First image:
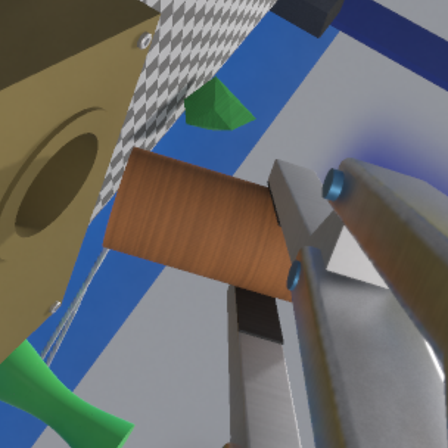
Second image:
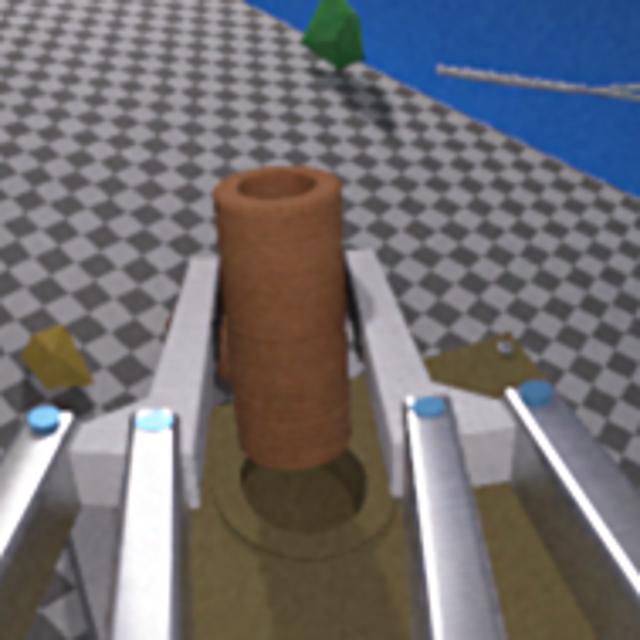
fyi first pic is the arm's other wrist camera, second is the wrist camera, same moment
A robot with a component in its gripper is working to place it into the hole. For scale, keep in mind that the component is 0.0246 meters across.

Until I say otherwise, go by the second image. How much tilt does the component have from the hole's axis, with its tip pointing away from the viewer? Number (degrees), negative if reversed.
-15
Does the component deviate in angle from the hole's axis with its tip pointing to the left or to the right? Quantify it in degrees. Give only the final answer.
15 deg right
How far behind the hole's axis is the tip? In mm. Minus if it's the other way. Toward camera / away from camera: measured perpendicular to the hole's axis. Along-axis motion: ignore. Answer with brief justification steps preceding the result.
The second image: tip at (294, 434), hole at (304, 480)
The first image: tip at (118, 196), hole at (58, 185)
Let g be the gap along the axis, d the offset away from the second image's camera, and s the offset to the right in the second image
s ≈ -5.3 mm
In the second image it looks 9.5 mm out along the axis: 0.52 g + 0.85 d + 0.02 s = 9.5
In the first image it looks 12.8 mm out along the axis: 0.94 g + 0.34 d + 0.07 s = 12.8
Solving: g = 12.7 mm, d = 3.5 mm
Answer: 3.5
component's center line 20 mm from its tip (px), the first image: (199, 220)
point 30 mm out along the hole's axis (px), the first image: (162, 257)
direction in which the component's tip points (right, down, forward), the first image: [-0.95, -0.29, -0.05]
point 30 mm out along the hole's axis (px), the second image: (328, 409)
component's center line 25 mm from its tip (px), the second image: (287, 342)
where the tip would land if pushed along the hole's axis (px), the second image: (286, 462)
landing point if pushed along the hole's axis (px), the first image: (76, 167)
